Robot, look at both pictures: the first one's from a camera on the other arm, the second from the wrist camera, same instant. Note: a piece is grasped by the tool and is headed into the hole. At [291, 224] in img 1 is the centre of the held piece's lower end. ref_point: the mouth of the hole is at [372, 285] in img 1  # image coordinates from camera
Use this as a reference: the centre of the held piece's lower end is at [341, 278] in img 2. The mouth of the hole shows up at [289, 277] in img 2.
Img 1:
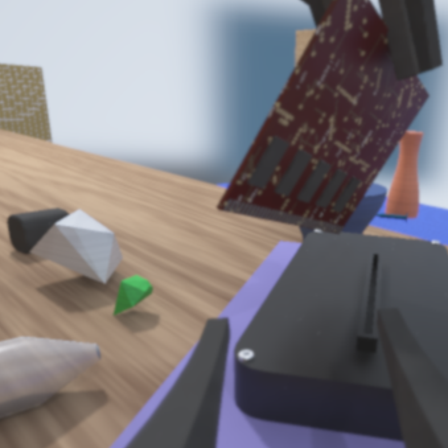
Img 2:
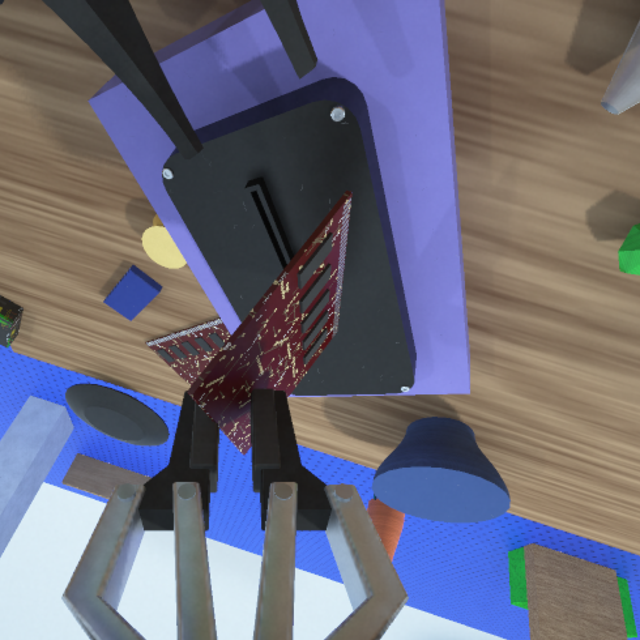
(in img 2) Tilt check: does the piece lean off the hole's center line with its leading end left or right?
Right

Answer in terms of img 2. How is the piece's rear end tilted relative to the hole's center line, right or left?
Left

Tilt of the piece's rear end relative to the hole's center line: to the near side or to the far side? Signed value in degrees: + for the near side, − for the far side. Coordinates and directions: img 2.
-20.9

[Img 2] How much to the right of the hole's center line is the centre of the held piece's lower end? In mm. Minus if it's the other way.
19.0

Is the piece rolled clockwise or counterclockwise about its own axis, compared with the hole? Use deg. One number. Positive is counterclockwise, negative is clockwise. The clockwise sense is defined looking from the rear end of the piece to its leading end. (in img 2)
-23.7

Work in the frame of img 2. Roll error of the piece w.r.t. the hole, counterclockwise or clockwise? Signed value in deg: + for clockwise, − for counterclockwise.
23.7

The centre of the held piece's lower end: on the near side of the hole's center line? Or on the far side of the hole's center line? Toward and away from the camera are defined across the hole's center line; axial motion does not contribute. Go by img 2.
Near side

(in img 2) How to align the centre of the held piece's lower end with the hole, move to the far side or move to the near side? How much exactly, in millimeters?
Far side, 28.6 mm

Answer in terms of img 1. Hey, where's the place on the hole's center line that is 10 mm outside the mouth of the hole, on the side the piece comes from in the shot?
[375, 261]

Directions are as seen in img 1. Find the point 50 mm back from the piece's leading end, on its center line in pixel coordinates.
[370, 96]

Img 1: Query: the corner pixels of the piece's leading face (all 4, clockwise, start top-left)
[219, 208], [334, 232], [337, 234], [223, 211]

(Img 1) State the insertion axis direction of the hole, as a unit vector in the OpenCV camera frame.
[-0.06, 0.94, 0.34]

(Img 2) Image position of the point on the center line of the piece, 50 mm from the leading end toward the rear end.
[254, 391]

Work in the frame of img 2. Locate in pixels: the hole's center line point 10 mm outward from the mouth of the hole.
[284, 293]

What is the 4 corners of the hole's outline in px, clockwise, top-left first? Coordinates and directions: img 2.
[251, 194], [257, 192], [318, 340], [313, 340]

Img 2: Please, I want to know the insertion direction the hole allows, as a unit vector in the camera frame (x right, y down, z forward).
[0.28, -0.80, 0.53]

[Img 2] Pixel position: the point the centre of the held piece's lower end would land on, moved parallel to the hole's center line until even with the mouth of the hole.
[351, 232]

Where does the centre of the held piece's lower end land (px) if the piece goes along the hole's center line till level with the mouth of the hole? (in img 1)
[288, 291]
